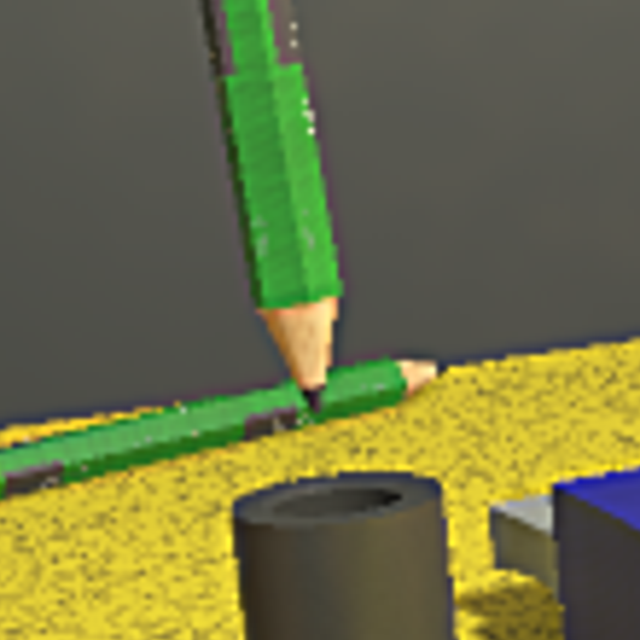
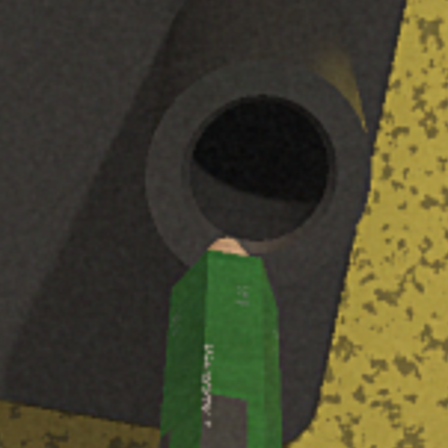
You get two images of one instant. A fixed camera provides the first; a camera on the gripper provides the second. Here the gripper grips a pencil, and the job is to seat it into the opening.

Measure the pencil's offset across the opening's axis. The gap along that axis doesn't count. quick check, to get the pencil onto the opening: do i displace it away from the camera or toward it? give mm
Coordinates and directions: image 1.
toward the camera, 4.6 mm
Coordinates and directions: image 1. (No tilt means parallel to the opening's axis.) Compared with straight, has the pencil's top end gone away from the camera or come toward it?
Away
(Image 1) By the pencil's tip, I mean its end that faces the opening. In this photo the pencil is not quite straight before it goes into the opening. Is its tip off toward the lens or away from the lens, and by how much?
Toward the lens, 2.1°
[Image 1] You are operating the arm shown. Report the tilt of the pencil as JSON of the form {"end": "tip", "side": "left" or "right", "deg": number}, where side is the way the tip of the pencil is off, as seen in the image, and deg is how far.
{"end": "tip", "side": "right", "deg": 3.7}
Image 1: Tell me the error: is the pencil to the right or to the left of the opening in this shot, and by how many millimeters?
To the left, 1.1 millimeters
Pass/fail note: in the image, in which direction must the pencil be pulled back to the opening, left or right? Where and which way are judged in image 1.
Right
